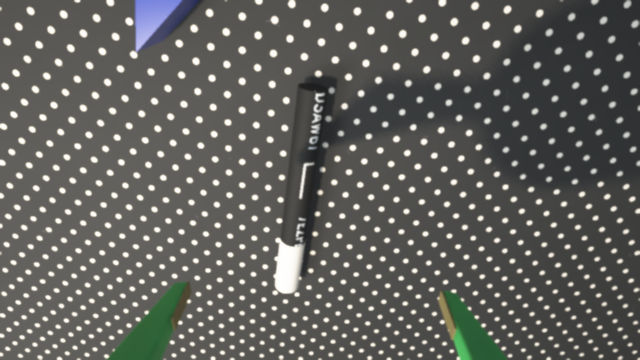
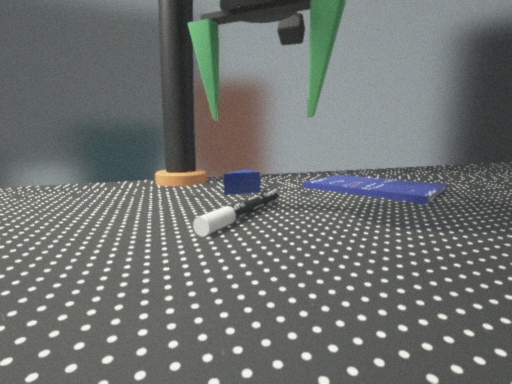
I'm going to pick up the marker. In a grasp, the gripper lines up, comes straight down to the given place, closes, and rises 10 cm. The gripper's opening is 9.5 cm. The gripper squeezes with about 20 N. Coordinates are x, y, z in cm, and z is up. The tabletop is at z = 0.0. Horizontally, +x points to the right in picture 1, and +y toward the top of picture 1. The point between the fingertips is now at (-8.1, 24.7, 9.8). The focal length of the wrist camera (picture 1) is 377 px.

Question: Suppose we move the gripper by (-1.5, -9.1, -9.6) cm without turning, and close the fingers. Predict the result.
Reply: The fingers miss it, and close on air.
